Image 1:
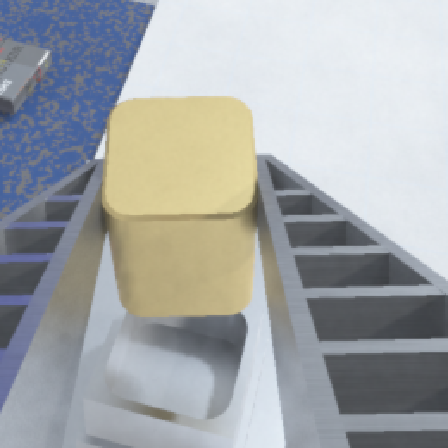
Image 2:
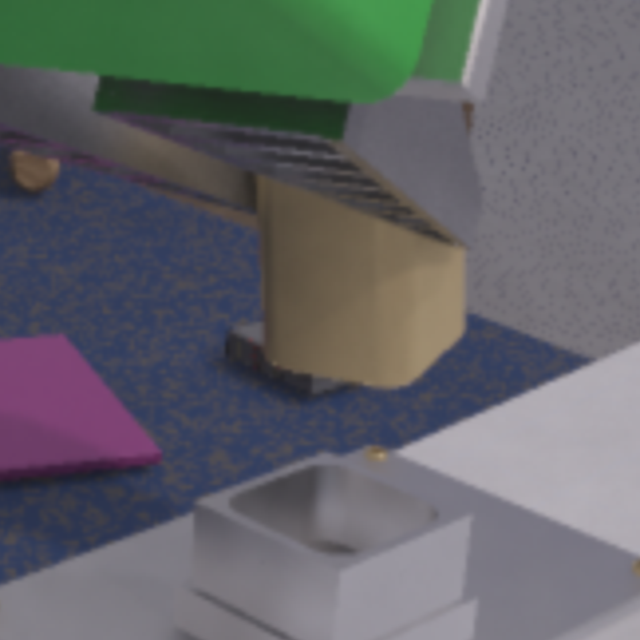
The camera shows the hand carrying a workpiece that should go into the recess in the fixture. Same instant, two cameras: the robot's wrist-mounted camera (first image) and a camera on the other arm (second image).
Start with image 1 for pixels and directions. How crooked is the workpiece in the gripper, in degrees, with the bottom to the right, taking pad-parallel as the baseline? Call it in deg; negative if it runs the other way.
0
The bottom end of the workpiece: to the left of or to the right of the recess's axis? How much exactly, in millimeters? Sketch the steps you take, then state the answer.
Bottom at (185, 256), recess at (178, 349)
Gap along the axis ≈ 29.1 mm
Pushed straight in, it lands at (182, 331)
Its miss has a component of 3.9 px to the right
Scale that way ≈ 4.21 px/mm
Offset = 3.9 / 4.21 = 0.9 mm
Final answer: Right, 0.9 mm
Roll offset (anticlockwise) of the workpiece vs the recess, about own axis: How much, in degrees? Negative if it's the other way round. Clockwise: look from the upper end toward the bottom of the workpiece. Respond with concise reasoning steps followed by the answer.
Across its bottom, its midline runs from (124, 258) to (246, 255)
Matched to the recess, that would run from (127, 243) to (245, 270)
So it's rolled about 15° anticlockwise
Final answer: 15
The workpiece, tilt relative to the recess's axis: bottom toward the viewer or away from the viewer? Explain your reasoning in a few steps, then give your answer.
Bottom at (185, 256)
30 mm back along its center line: (181, 176)
If it were straight, that would be at (189, 162)
The difference has a component of 13.9 px toward the viewer
At about 3.84 px/mm, that's 13.9 / 3.84 = 3.6 mm
Its upper end leans asin(3.6 / 30) = 7° that way, so its bottom points away from the viewer
Final answer: Away
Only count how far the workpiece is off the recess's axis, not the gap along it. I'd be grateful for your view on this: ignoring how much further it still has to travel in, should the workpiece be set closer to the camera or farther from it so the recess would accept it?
closer
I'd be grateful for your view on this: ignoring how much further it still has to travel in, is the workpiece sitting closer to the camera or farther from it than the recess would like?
farther
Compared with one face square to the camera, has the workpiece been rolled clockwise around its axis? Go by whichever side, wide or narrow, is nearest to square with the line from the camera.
Yes
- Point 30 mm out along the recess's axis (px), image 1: (180, 272)
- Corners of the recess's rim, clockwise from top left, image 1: (137, 282), (252, 311), (225, 426), (96, 391)
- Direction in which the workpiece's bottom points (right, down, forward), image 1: [0.02, 0.70, 0.72]
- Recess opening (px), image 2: (333, 507)
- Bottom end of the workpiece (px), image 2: (364, 345)
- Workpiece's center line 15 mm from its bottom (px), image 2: (362, 264)
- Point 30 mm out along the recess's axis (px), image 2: (346, 347)
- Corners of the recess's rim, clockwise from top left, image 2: (213, 502), (327, 458), (452, 513), (339, 562)
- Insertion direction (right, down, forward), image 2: [-0.03, 0.89, 0.45]
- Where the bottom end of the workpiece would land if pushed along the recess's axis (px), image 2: (350, 500)
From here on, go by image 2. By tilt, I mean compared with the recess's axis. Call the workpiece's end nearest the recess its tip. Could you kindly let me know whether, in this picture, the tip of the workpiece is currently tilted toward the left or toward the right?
The tip is tilted toward the right.
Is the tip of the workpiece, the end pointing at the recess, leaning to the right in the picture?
Yes
